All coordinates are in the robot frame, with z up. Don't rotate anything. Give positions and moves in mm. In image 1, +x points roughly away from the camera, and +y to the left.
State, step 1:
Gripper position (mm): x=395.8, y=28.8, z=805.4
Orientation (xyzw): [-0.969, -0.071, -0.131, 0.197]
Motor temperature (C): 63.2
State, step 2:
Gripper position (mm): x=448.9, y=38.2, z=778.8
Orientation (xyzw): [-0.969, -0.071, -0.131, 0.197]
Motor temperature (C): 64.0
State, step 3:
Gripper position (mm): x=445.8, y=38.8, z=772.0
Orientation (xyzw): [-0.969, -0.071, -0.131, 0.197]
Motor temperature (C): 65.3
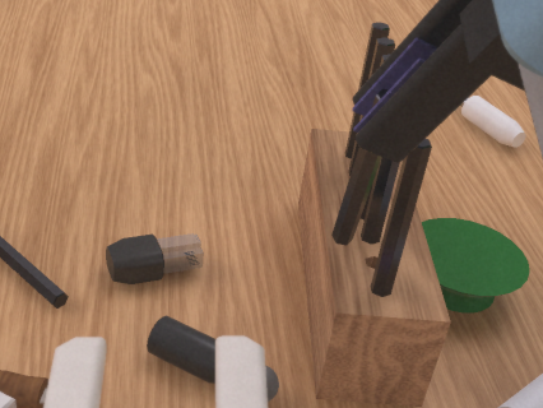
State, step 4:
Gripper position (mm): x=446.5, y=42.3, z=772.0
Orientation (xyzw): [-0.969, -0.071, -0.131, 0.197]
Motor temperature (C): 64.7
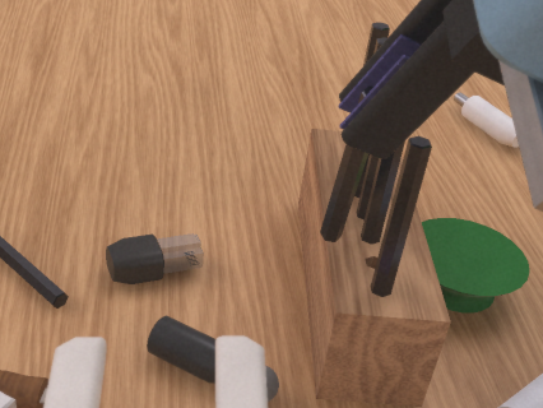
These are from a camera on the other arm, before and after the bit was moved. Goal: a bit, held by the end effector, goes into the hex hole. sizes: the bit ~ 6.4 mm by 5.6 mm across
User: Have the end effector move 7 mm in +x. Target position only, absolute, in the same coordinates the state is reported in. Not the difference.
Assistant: x=453.5, y=42.3, z=772.0
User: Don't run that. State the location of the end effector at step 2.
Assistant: x=448.9, y=38.2, z=778.8
